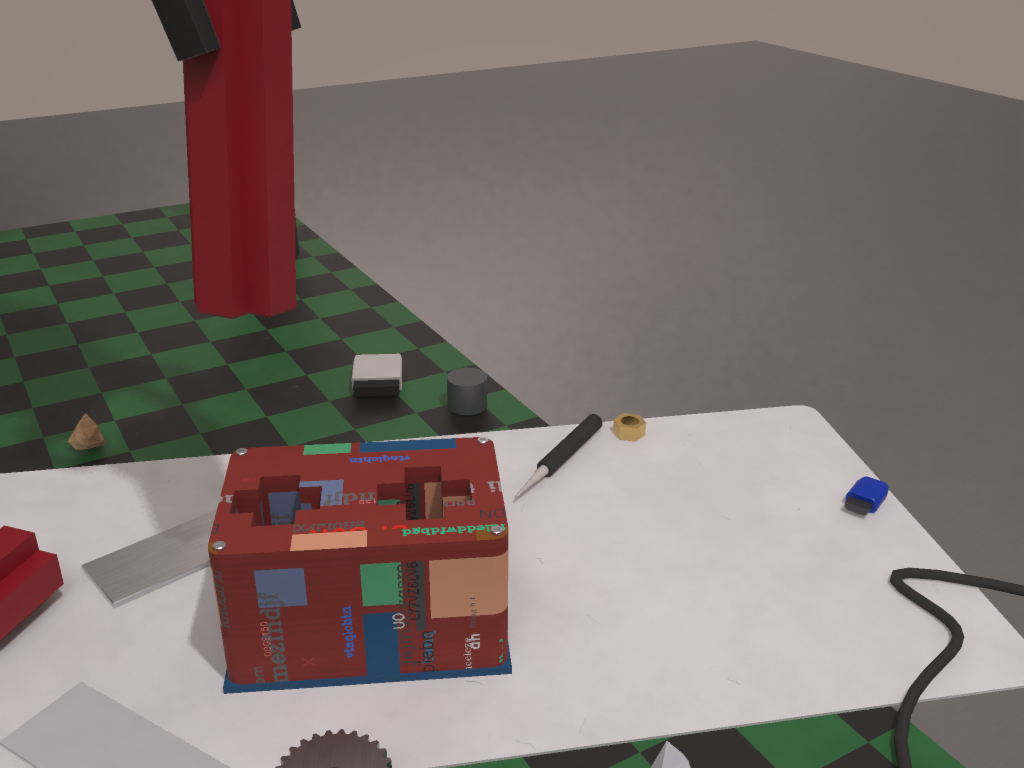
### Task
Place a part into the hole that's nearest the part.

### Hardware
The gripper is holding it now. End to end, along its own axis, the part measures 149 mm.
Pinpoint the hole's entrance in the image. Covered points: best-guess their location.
(276, 499)

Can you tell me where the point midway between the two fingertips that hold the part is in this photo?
(242, 43)

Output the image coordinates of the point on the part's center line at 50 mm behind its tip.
(241, 195)

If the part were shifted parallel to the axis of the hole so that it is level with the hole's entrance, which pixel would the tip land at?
(266, 477)

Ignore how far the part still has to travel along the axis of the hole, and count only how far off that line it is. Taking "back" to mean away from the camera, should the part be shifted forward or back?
forward

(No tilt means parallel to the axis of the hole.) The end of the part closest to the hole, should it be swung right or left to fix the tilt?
It should be swung right.

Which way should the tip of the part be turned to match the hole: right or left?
Right

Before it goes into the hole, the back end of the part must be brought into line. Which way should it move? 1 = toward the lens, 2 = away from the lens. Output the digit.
1

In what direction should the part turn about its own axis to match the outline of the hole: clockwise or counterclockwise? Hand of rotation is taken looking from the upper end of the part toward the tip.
Counterclockwise

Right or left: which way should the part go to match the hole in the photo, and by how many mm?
Right, 3.7 mm

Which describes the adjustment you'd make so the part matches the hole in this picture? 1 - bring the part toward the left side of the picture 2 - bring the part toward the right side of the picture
2
